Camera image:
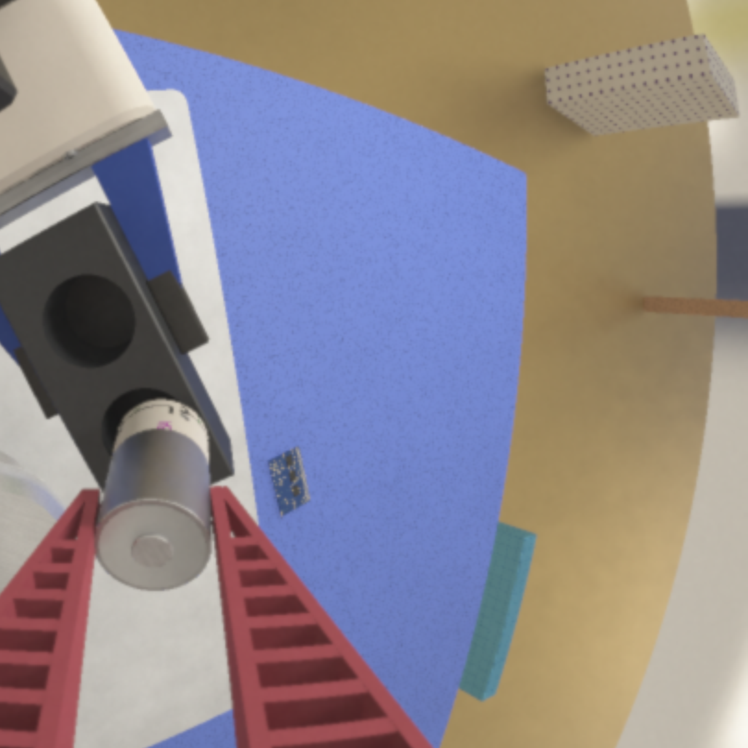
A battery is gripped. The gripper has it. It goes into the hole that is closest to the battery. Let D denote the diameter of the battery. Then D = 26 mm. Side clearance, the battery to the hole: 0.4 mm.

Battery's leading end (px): (162, 440)
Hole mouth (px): (146, 432)
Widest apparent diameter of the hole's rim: 92 px
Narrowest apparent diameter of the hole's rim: 86 px
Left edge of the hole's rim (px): (102, 421)
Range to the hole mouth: 18.0 cm
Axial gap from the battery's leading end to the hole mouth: 2 mm
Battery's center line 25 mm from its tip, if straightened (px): (155, 474)
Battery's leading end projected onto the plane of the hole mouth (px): (162, 438)
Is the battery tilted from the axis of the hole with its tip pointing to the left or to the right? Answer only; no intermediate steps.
Left
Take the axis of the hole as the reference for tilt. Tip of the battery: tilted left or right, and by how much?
Left by 3°
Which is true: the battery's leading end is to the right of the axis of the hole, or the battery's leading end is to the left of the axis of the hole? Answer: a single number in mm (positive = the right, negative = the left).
5
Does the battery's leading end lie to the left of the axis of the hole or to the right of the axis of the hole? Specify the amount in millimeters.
5 mm right
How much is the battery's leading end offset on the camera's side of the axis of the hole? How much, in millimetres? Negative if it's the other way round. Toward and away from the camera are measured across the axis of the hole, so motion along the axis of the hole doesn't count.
-1
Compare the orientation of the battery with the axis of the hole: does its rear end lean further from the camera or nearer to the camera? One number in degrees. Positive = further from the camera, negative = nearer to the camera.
8
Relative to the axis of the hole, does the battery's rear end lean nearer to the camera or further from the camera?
Further
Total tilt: 9 degrees
